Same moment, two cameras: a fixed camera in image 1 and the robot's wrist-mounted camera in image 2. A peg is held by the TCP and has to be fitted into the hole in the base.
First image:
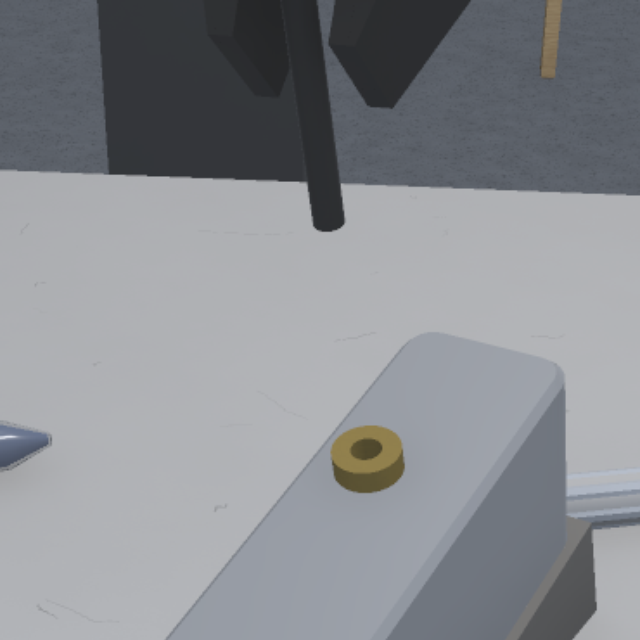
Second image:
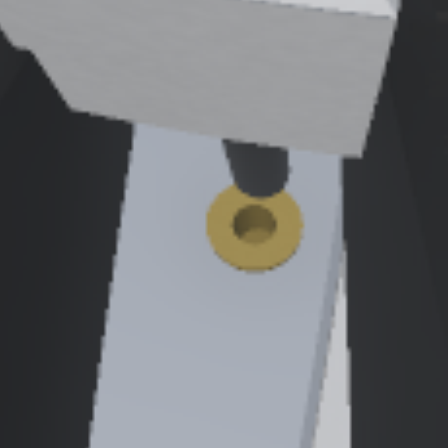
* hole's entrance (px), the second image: (254, 224)
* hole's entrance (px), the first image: (366, 449)
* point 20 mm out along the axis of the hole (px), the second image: (250, 201)
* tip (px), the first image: (328, 222)
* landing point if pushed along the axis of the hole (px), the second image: (265, 231)
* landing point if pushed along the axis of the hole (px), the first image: (360, 444)
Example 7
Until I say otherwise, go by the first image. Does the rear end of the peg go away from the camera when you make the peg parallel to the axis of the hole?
yes
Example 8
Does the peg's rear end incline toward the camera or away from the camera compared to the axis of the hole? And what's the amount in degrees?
2 degrees toward
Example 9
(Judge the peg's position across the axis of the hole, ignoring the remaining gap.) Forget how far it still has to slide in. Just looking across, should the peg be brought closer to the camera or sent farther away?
closer
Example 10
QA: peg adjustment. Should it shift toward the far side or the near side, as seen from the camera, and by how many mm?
Near side, 1.4 mm
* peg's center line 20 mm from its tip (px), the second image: (250, 110)
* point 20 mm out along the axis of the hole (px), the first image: (353, 352)
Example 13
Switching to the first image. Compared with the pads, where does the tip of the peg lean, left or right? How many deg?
1 degree left
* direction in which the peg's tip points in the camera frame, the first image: [0.12, 0.65, 0.75]
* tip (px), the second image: (260, 172)
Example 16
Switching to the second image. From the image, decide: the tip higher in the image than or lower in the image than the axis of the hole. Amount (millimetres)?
0.9 mm lower
